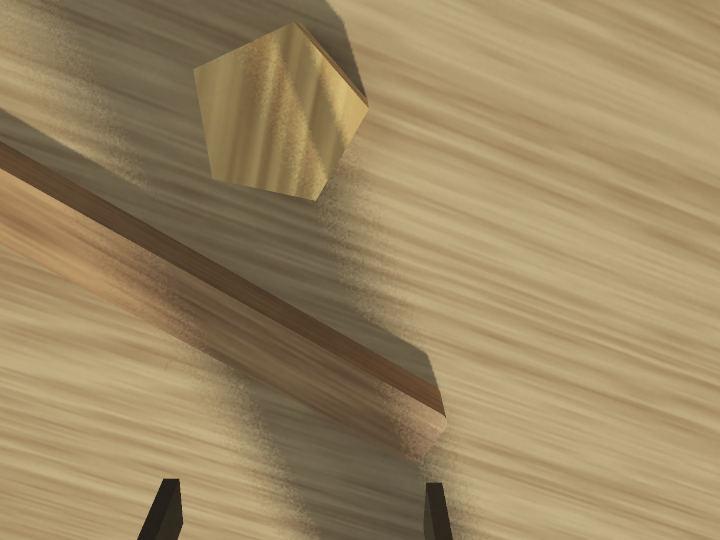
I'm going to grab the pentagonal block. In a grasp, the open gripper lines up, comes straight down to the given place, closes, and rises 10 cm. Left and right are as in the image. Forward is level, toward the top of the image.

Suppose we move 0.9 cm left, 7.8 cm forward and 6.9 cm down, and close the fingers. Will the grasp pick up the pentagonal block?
Yes

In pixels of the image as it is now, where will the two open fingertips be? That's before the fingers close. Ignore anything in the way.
(184, 106) and (377, 110)

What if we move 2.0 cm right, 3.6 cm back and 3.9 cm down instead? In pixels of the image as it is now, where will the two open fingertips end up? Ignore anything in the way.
(293, 511) and (475, 514)

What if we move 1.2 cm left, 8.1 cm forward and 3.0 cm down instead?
(130, 112) and (372, 117)

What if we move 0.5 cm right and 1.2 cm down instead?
(215, 468) and (441, 471)
